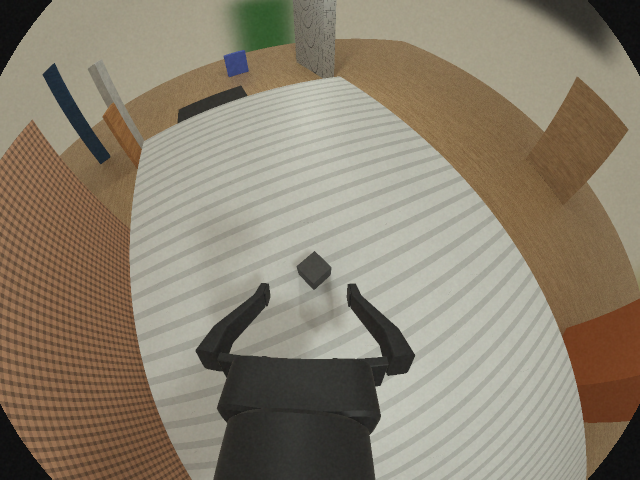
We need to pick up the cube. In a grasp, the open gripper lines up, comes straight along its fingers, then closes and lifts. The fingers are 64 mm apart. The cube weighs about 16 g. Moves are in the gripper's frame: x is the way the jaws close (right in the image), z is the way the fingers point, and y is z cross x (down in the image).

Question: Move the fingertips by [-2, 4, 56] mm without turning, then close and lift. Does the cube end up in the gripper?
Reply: Yes.

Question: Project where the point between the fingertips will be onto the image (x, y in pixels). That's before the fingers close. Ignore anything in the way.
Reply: [309, 262]

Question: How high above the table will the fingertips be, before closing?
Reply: 26 mm
